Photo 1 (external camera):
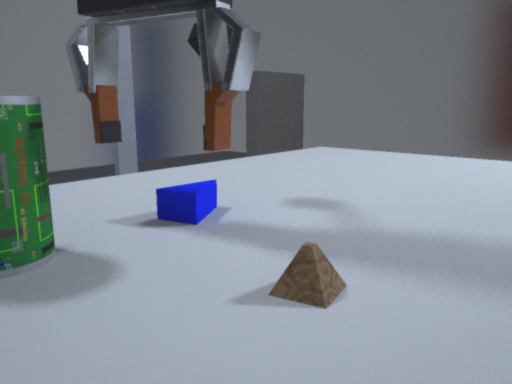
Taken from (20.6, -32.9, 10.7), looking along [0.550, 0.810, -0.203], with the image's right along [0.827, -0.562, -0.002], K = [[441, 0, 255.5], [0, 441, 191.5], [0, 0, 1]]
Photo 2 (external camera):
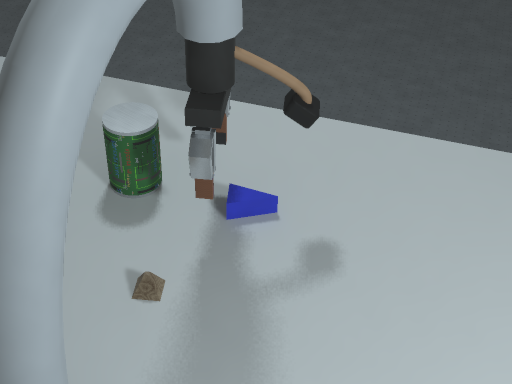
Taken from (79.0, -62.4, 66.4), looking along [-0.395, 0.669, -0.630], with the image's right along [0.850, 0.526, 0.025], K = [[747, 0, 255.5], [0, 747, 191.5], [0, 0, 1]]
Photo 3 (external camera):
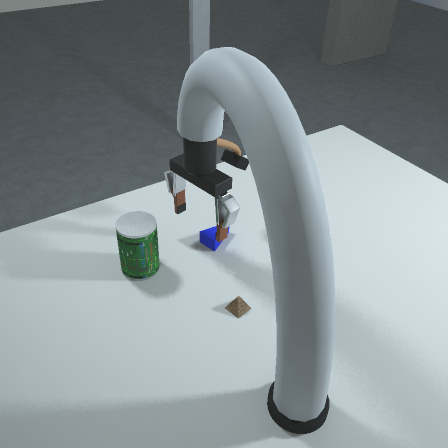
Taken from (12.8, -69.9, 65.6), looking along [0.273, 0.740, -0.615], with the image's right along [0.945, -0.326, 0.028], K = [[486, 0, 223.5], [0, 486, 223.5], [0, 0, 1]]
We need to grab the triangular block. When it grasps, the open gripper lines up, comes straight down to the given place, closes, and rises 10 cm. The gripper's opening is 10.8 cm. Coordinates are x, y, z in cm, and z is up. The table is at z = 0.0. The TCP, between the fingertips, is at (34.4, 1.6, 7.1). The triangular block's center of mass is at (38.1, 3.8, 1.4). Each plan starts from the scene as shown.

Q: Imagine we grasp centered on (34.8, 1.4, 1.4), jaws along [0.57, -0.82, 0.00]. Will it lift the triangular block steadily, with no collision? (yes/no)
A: no

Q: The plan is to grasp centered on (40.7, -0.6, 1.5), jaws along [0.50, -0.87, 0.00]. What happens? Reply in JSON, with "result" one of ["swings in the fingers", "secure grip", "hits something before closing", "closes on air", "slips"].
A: {"result": "hits something before closing"}

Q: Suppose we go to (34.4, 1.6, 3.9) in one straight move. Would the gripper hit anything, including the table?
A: No.
